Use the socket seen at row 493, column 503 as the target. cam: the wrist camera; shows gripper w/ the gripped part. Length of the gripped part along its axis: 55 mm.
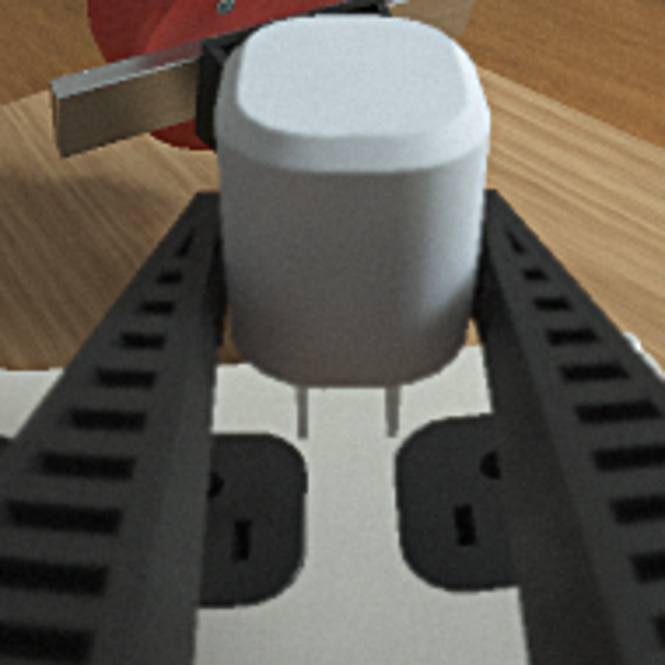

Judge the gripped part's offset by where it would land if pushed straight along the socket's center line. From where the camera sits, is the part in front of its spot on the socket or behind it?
behind
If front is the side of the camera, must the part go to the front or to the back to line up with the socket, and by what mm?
To the front, 10.1 mm.
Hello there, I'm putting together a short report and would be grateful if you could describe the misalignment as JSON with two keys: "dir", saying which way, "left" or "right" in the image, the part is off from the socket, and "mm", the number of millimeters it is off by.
{"dir": "left", "mm": 22.8}
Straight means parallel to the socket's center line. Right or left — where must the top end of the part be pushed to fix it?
It must be pushed to the left.
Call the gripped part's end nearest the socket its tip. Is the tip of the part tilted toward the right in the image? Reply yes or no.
no
